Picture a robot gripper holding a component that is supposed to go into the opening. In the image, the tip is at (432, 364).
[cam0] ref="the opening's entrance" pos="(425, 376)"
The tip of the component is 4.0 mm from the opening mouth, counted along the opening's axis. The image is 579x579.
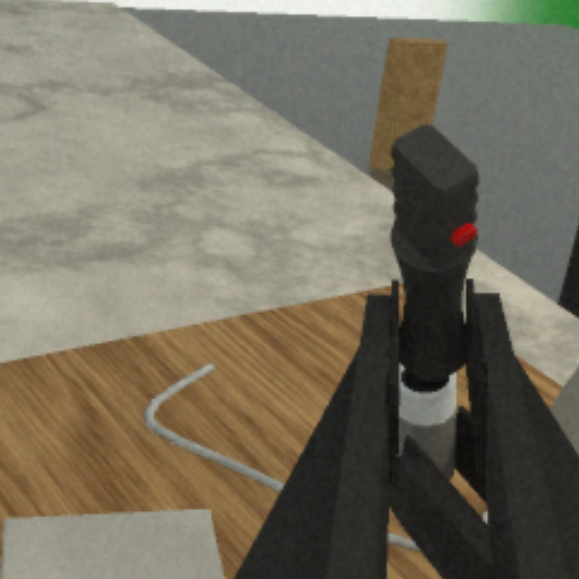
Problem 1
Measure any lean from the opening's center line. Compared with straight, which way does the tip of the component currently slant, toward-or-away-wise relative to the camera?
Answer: Away from the camera
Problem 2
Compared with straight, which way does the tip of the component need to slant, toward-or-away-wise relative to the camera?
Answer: Toward the camera
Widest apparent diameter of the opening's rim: 45 px
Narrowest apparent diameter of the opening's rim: 29 px
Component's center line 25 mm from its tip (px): (433, 277)
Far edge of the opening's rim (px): (425, 362)
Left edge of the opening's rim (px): (402, 376)
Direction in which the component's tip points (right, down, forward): [0.01, 0.58, 0.82]
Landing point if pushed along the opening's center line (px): (432, 381)
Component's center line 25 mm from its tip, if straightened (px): (433, 245)
